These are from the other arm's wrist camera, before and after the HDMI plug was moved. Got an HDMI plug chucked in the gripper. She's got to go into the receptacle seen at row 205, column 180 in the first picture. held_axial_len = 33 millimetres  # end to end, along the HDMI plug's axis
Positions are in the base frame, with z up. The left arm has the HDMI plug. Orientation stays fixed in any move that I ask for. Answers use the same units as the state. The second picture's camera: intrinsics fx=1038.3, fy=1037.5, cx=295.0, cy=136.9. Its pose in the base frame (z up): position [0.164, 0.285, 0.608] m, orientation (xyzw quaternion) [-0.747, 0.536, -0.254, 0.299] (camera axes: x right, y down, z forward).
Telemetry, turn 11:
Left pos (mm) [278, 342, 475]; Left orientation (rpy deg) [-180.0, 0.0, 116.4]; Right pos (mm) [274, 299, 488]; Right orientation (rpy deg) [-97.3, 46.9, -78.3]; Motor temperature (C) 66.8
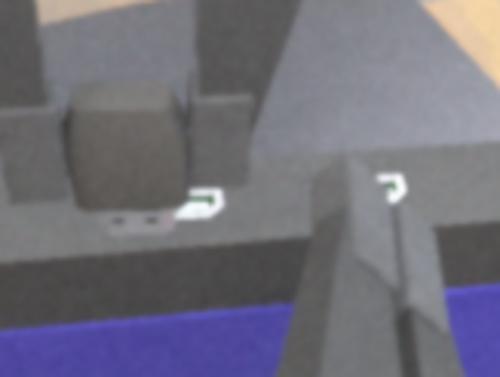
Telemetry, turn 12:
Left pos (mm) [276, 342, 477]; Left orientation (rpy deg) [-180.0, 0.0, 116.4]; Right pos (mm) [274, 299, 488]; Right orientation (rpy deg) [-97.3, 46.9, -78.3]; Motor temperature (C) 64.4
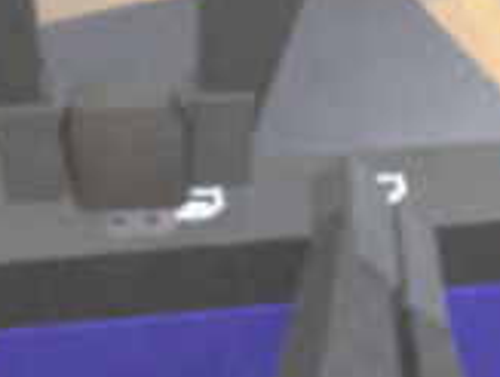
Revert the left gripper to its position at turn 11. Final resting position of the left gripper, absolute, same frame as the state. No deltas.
[278, 342, 475]
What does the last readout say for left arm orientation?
[-180.0, 0.0, 116.4]
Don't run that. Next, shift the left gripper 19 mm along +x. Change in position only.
[19, 0, 0]
